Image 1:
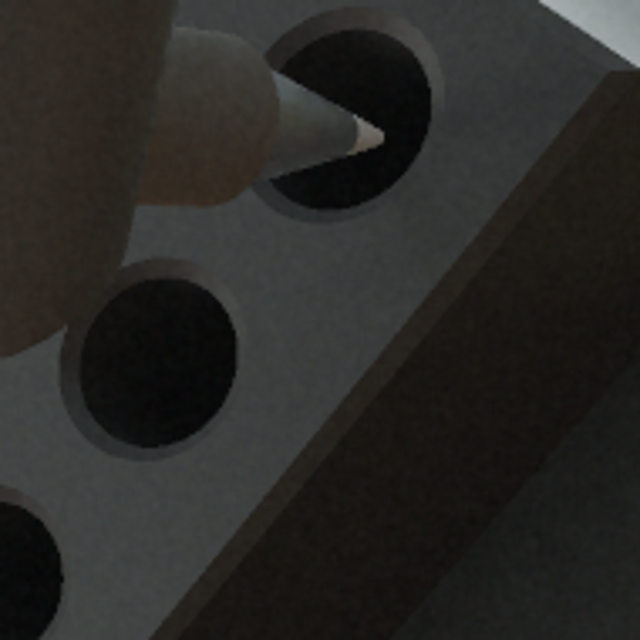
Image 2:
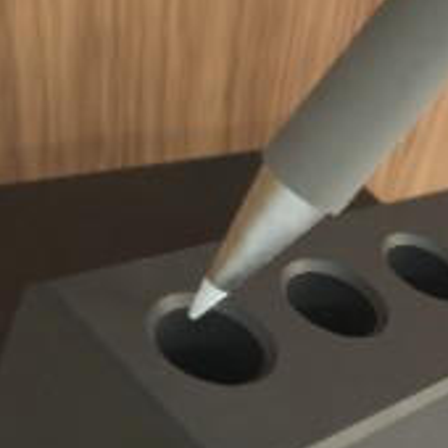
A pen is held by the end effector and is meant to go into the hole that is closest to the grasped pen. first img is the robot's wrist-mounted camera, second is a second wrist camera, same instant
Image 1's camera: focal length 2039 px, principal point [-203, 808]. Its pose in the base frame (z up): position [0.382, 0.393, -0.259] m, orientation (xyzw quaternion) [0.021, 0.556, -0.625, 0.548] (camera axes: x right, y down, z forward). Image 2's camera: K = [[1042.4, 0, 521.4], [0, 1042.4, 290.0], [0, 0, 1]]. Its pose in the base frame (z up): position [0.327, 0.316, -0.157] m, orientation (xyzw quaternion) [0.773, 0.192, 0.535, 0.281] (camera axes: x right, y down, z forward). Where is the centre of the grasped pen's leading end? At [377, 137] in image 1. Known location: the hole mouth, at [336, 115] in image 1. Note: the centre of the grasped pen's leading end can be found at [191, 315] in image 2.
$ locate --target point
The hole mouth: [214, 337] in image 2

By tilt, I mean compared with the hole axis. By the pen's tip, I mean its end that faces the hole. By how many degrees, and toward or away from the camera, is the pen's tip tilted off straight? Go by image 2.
11 degrees, toward the camera.
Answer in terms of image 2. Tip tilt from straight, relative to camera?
11° toward the camera.
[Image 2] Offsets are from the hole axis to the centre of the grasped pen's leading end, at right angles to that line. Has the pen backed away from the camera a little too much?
Yes
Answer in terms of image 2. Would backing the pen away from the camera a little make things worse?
Yes
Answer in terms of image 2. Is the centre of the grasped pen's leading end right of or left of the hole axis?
Left
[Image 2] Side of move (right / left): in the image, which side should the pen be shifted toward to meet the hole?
Right
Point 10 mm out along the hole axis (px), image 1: [283, 69]
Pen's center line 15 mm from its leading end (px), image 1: [237, 124]
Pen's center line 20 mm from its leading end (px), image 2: [316, 164]
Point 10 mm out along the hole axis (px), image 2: [250, 260]
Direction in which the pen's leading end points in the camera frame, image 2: [-0.66, 0.72, 0.24]
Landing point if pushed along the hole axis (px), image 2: [190, 317]
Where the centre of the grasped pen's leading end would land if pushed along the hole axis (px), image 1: [378, 139]
